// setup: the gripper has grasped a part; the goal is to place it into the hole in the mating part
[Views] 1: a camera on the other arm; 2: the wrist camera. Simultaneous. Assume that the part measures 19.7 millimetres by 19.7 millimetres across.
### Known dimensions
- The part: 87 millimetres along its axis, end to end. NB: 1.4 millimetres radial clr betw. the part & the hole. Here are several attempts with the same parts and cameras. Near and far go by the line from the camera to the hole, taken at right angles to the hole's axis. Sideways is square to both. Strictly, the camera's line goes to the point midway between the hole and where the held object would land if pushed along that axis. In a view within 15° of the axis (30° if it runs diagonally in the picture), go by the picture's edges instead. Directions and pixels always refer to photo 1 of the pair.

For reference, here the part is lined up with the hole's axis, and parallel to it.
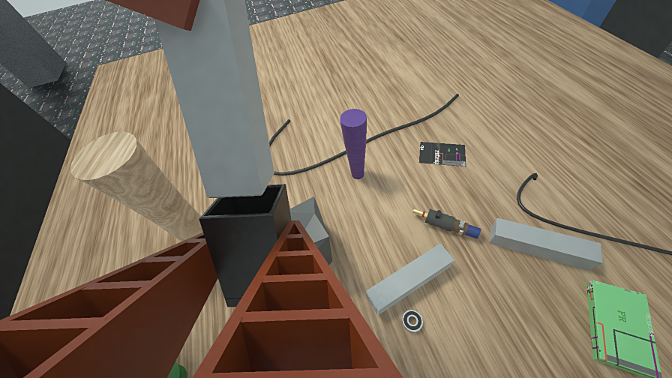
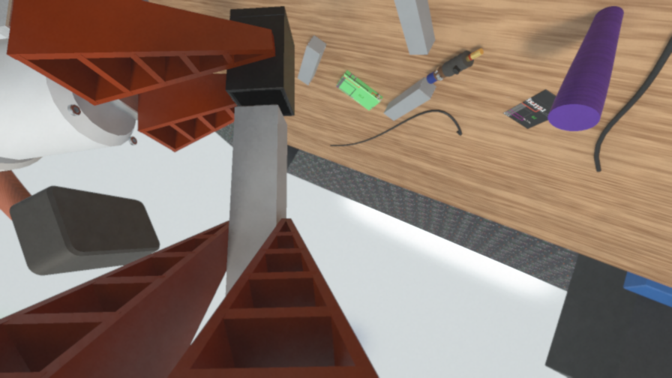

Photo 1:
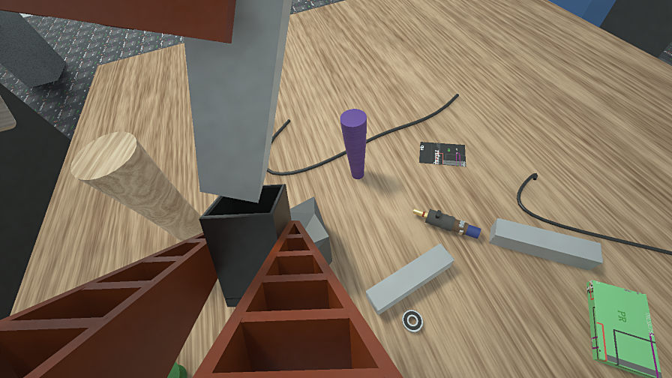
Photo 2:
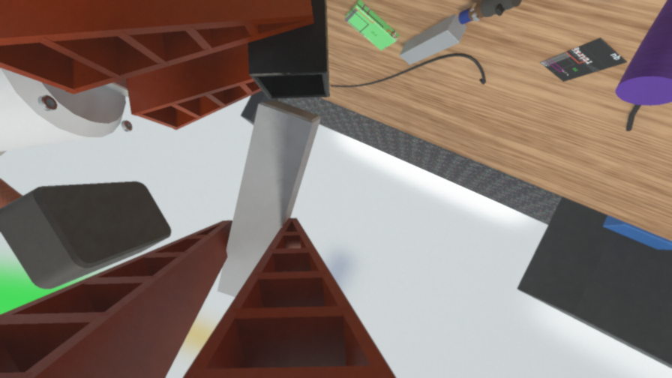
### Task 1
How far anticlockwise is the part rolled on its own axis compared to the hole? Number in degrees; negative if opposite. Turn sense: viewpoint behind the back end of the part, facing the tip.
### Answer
2

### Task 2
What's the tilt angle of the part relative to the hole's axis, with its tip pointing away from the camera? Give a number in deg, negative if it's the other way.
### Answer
27

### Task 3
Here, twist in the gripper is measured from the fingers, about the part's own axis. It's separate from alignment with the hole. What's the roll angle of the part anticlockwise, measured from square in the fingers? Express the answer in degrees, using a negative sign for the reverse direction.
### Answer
5
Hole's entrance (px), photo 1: (246, 198)
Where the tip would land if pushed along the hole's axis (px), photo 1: (241, 199)

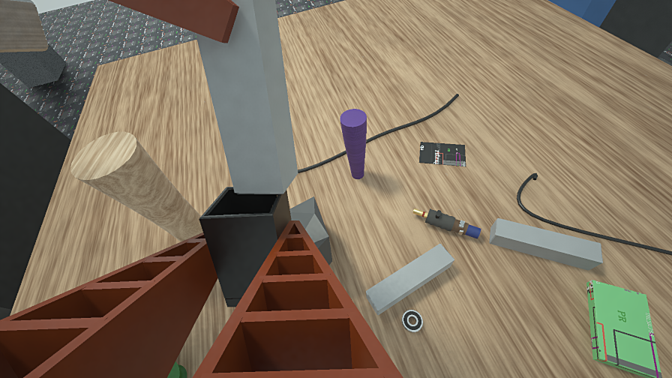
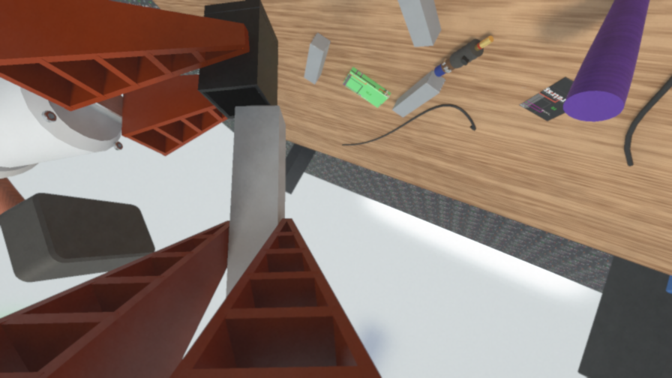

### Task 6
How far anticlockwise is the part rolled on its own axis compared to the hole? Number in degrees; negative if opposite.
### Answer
-8

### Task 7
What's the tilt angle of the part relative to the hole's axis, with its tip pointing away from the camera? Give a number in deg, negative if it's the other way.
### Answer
0

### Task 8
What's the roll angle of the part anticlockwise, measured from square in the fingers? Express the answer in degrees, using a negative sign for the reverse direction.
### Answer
-4
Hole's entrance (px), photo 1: (246, 198)
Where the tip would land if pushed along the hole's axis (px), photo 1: (269, 189)
